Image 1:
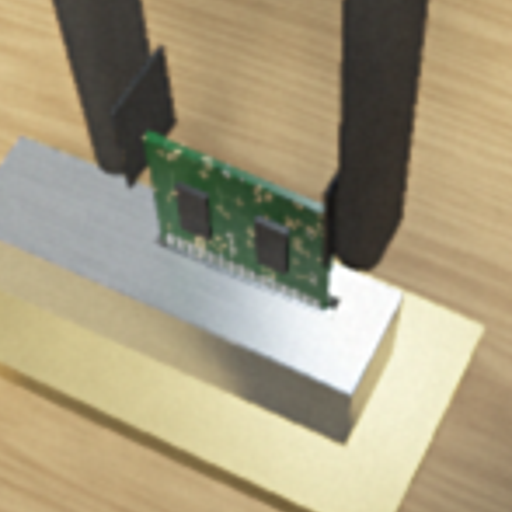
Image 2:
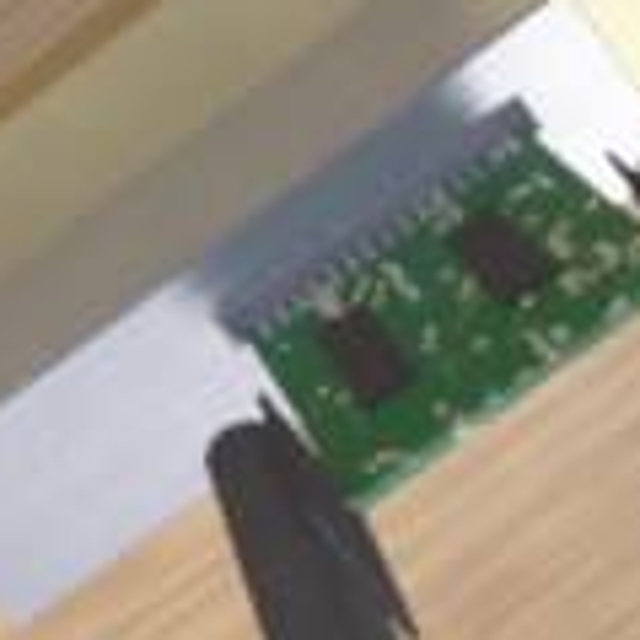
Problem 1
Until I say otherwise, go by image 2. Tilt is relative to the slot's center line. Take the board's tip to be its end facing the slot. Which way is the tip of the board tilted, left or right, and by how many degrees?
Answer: Left, 2 degrees
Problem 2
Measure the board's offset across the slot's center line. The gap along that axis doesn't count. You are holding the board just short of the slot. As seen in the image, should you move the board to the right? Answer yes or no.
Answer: No
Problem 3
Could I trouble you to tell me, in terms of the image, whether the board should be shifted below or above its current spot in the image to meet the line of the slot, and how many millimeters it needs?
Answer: Above, 0.9 mm
